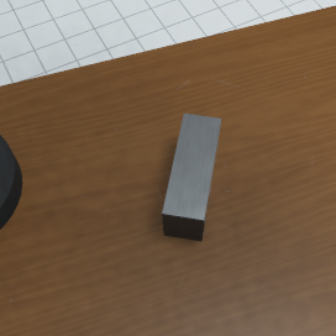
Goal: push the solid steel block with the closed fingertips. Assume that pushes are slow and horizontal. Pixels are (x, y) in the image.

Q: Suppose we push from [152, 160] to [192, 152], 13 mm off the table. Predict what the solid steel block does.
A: It slides, and turns clockwise by about 20° (seen from above).
